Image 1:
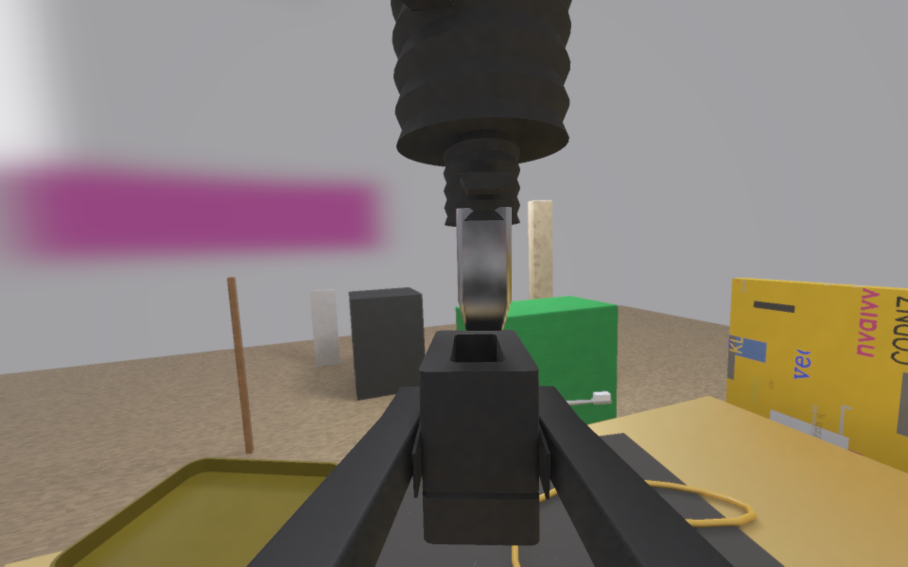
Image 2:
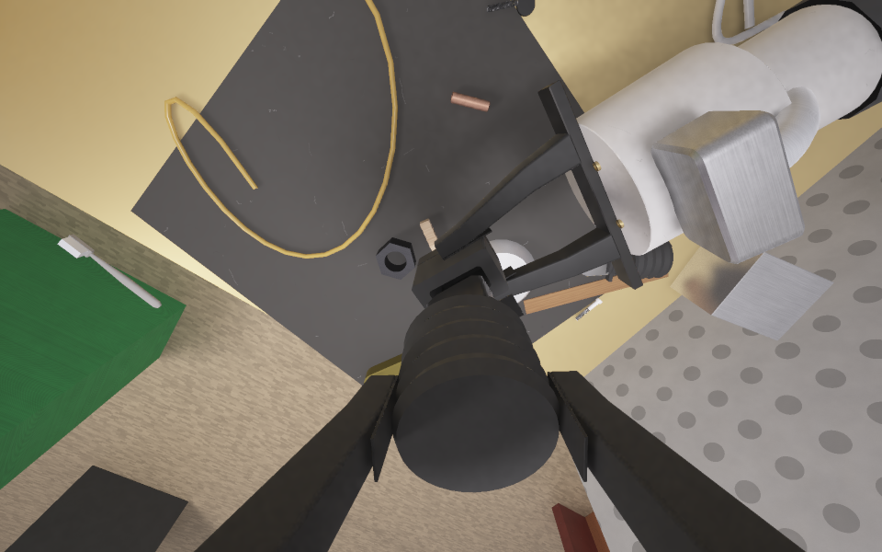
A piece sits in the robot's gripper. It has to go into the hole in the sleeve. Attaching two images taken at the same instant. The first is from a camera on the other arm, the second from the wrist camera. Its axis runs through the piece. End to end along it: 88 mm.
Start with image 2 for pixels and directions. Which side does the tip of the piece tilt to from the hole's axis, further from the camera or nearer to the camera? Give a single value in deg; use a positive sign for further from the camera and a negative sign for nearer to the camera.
1
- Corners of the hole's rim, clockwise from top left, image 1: (454, 334), (495, 334), (506, 361), (449, 362)
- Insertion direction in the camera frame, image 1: [0.02, 1.00, 0.07]
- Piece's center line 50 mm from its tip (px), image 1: (480, 142)
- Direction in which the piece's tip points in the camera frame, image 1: [0.02, 0.99, 0.12]
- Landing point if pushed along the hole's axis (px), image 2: (458, 286)
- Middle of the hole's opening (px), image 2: (460, 289)
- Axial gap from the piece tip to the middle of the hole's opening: 7 mm
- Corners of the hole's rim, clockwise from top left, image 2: (428, 292), (479, 264), (492, 285), (441, 311)
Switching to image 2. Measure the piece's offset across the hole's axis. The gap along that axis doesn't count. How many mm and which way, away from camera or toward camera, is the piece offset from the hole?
2 mm toward the camera.
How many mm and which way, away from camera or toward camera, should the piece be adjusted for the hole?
2 mm away from the camera.
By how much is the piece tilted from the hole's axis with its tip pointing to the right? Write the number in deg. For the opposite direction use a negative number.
-2
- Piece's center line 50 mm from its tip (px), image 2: (466, 352)
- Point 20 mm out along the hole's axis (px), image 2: (460, 308)
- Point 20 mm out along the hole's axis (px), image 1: (475, 278)
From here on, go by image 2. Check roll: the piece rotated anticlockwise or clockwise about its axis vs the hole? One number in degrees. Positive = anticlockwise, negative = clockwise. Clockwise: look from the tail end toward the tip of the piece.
0
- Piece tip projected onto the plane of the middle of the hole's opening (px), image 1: (483, 346)
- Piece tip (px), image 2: (458, 292)
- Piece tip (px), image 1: (482, 320)
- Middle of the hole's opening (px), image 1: (476, 346)
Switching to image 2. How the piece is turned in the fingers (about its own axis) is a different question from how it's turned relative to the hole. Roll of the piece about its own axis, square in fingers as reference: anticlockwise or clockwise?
Anticlockwise
